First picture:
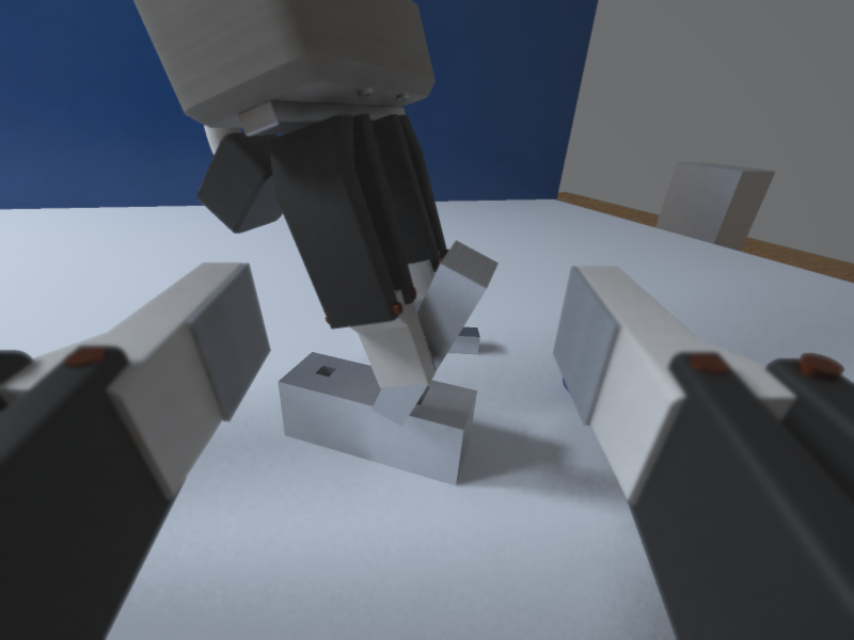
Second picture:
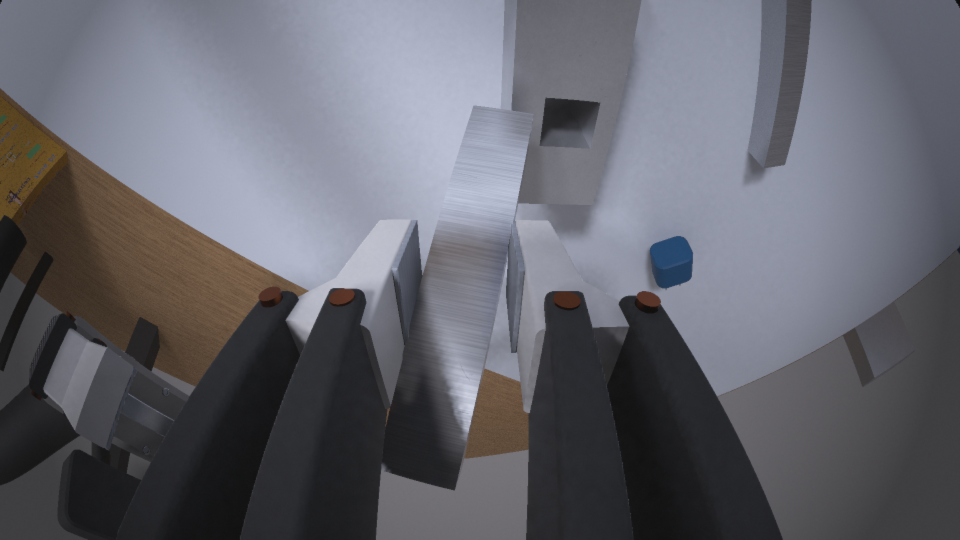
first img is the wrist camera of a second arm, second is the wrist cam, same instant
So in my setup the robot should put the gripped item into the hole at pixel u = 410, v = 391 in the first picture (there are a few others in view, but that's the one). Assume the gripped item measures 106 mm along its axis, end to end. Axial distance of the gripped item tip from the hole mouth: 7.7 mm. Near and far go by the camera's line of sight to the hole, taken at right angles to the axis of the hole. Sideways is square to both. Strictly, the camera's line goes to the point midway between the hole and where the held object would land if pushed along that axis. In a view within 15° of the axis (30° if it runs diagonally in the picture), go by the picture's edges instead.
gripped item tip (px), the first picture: (394, 405)
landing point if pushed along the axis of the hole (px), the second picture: (501, 118)

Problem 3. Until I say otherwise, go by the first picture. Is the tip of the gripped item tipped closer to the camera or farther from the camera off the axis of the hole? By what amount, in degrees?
farther, 20°

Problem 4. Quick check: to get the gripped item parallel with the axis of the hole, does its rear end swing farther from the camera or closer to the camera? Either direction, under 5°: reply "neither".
farther
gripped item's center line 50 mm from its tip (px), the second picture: (469, 267)
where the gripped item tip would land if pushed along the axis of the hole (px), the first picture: (393, 415)
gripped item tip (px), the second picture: (502, 128)
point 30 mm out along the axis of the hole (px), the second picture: (591, 170)
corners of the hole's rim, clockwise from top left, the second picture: (545, 97), (600, 102), (590, 148), (539, 146)

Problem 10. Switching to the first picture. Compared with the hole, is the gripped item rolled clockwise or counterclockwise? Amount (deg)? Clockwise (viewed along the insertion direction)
0°
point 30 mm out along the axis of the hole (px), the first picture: (412, 350)

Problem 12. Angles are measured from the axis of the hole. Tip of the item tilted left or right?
Left

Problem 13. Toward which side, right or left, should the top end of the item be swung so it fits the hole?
left
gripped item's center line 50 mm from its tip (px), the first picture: (422, 352)
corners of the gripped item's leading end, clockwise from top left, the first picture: (386, 385), (415, 400), (402, 426), (371, 409)
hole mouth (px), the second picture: (569, 124)
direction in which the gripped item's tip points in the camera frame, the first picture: [-0.33, 0.64, 0.70]

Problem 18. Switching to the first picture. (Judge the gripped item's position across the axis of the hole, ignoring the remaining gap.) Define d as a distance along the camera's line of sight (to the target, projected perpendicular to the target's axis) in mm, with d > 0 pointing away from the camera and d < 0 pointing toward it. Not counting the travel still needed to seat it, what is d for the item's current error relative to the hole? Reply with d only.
-23

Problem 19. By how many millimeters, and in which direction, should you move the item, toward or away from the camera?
23 mm away from the camera

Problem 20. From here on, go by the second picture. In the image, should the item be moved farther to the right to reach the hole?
Yes
